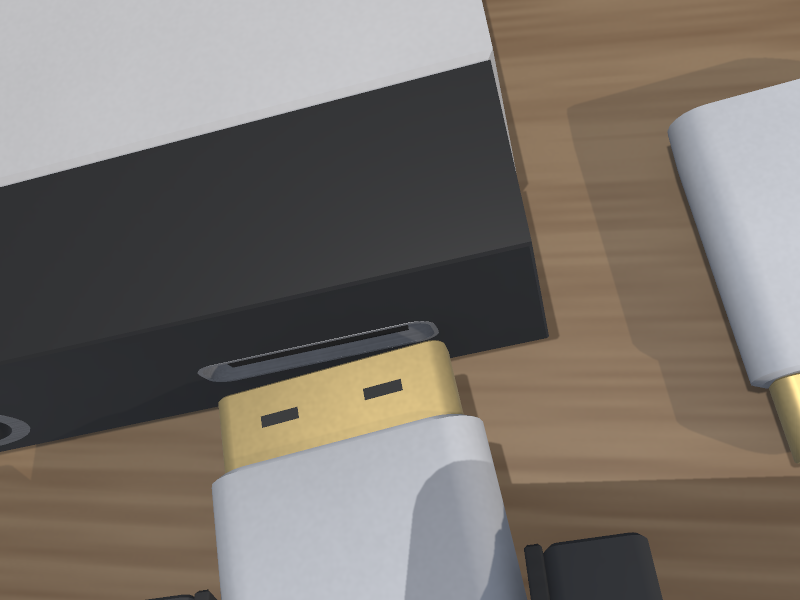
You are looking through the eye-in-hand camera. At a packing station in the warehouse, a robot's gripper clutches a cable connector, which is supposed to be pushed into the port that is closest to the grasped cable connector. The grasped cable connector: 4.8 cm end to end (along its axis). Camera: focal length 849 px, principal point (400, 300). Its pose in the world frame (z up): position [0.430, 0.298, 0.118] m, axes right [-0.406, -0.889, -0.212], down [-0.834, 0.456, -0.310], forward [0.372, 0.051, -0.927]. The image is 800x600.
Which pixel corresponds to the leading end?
(333, 377)

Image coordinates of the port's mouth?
(317, 352)

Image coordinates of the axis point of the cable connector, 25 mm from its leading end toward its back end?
(366, 575)

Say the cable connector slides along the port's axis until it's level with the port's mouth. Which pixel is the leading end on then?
(330, 352)

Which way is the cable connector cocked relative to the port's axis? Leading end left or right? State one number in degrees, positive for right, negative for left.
-2

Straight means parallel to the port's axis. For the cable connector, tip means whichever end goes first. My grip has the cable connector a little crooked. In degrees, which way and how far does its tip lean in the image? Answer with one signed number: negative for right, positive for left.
2°

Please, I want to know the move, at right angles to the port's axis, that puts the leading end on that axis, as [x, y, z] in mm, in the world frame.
[0.4, 1.4, 0.8]

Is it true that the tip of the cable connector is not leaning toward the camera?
Yes

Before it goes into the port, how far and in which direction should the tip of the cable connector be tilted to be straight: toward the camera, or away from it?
8° toward the camera

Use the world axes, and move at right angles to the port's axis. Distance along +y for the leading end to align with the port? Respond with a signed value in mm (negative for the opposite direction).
1.4

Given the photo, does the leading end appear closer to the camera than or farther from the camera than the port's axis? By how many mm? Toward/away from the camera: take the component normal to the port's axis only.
Farther, 0.4 mm

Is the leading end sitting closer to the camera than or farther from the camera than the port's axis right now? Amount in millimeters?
Farther, 0.4 mm

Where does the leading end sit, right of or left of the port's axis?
Right

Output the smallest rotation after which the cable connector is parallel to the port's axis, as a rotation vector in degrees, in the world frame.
[-2, -7, -4]

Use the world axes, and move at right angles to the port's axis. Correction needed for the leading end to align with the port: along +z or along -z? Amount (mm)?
+z, 0.8 mm

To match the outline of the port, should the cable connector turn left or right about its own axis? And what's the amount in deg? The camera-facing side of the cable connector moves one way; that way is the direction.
0°
